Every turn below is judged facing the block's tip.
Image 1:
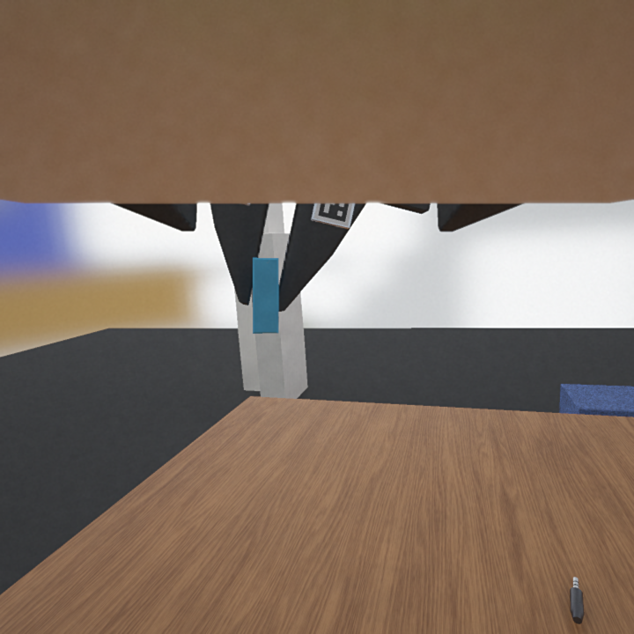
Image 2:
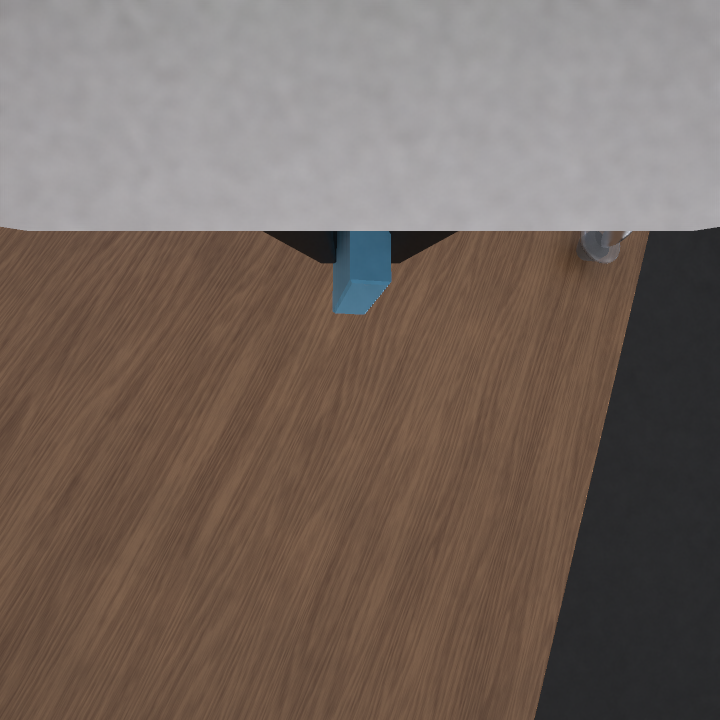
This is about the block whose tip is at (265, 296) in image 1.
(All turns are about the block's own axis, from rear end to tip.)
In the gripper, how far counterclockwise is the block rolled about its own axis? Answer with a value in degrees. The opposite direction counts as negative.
11

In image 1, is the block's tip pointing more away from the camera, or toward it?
toward

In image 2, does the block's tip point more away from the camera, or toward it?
away
